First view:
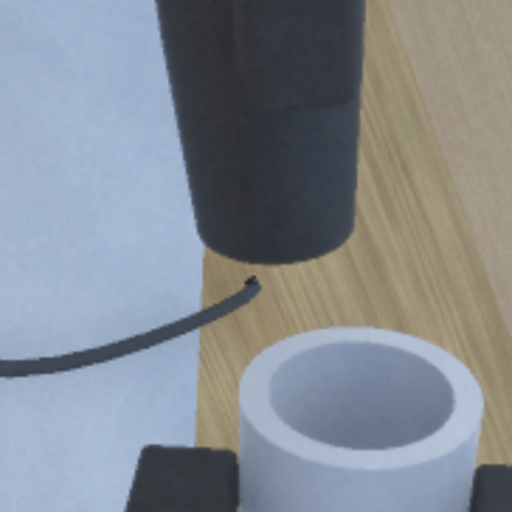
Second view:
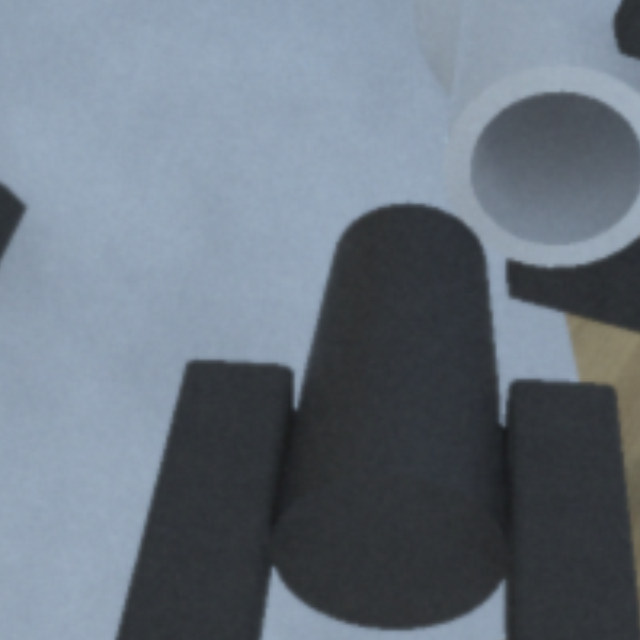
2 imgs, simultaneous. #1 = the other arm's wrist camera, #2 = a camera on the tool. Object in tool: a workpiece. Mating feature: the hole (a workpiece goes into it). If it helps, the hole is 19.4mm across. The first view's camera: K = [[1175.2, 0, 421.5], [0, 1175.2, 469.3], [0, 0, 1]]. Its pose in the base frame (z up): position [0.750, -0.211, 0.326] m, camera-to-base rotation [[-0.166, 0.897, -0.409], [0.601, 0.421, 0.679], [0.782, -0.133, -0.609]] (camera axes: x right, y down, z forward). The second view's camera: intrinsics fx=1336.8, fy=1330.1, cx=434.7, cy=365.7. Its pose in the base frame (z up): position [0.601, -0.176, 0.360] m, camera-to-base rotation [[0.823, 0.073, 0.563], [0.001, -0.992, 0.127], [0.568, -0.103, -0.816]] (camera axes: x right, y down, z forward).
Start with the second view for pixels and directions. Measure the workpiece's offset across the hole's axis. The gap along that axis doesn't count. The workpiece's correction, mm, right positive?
15.4 mm

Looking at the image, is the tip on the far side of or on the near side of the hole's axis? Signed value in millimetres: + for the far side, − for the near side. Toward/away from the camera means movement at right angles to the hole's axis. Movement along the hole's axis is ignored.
6.2

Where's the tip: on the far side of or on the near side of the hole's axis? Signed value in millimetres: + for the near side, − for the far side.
-6.2

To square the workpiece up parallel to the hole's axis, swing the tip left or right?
right

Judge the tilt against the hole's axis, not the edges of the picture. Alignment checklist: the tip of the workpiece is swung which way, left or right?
left

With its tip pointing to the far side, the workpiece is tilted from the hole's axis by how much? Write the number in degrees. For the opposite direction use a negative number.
-4

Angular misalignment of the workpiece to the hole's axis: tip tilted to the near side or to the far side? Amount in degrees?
near side, 4°

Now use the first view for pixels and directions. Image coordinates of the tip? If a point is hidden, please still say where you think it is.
(276, 222)

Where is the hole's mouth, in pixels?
(362, 392)

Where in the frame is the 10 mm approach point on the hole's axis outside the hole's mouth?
(367, 309)

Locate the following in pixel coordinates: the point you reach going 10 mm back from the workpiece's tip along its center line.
(270, 134)

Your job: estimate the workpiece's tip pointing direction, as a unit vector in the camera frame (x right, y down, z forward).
[-0.03, 0.74, 0.67]

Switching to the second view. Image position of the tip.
(410, 266)

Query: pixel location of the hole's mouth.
(557, 171)

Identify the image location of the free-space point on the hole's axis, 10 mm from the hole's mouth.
(557, 217)

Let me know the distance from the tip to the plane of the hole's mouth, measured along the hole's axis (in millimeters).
11.9 mm

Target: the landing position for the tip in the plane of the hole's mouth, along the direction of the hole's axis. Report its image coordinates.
(418, 210)

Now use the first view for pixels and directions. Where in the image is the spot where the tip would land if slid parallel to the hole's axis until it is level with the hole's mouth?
(275, 319)
